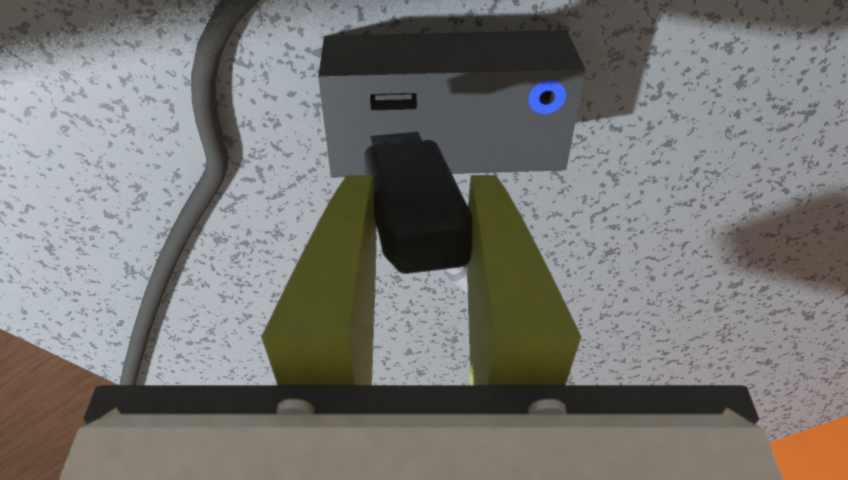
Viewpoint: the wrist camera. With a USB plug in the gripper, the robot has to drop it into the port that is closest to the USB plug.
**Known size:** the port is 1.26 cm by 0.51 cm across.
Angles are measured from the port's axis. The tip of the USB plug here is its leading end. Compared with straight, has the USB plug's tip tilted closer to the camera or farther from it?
Farther from the camera.
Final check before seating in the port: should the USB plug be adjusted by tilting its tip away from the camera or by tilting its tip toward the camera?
It should be adjusted by tilting its tip 12° toward the camera.
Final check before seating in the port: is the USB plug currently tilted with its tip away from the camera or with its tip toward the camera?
It is tilted with its tip 12° away from the camera.
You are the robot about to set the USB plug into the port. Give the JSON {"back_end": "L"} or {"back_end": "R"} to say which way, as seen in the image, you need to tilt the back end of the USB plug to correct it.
{"back_end": "L"}
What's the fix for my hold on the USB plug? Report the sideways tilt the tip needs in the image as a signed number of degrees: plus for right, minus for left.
7°
